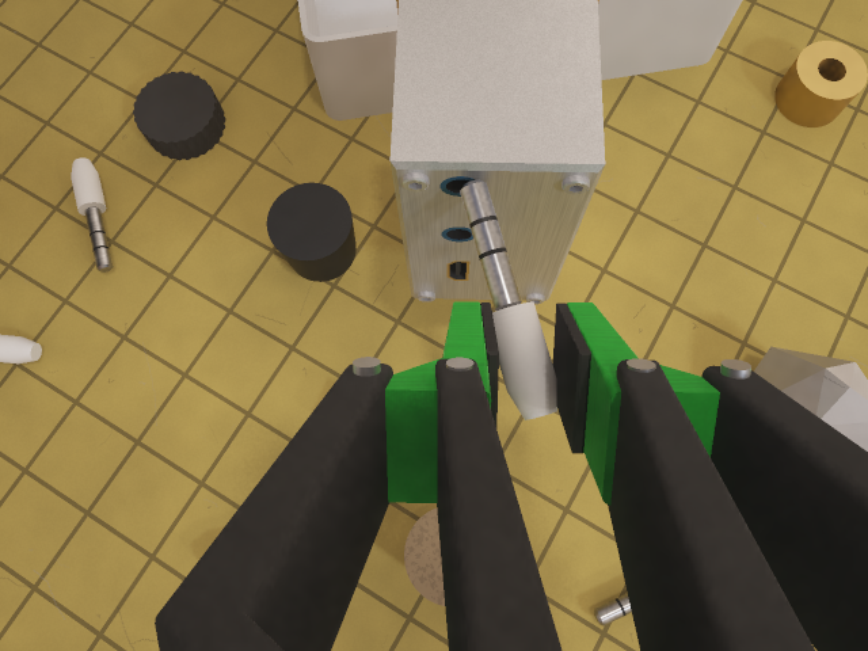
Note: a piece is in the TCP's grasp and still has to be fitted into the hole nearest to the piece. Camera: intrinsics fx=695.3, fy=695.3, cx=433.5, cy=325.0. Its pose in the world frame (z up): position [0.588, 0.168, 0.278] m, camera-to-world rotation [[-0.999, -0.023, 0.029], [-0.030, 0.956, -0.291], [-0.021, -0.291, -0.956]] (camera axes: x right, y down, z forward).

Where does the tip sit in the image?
(471, 183)

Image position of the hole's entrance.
(460, 186)

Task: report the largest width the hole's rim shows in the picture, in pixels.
29

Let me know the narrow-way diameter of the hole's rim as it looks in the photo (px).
14

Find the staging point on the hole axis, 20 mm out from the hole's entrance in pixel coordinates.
(458, 266)

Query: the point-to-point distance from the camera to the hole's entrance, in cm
16.5 cm

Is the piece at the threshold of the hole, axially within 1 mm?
Yes

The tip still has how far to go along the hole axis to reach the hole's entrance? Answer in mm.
1 mm

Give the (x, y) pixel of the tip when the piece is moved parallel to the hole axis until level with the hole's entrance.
(471, 180)

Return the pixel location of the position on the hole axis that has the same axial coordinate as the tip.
(460, 190)

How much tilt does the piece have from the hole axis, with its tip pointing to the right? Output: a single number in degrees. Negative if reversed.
-17

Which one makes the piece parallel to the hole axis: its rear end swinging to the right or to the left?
Left

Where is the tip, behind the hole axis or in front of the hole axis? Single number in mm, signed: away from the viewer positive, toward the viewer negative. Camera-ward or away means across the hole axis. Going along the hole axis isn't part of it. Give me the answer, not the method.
-3

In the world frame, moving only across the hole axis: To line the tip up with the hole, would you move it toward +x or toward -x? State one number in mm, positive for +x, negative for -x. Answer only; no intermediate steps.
3

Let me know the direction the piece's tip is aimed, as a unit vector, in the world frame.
[0.30, -0.94, 0.18]

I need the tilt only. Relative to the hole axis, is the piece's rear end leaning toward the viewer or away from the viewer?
Away

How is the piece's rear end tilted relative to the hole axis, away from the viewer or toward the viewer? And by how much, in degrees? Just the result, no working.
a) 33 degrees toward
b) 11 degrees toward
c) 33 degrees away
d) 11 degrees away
d

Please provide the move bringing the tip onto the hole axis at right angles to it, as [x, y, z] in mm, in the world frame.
[2.5, 0.0, -3.1]
